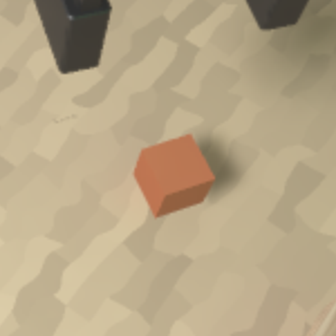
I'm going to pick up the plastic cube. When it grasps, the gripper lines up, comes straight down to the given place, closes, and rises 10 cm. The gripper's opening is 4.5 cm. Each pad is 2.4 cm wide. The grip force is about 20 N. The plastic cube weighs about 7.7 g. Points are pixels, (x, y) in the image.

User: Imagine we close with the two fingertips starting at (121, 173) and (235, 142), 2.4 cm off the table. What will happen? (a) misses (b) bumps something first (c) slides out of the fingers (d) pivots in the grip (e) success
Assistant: a
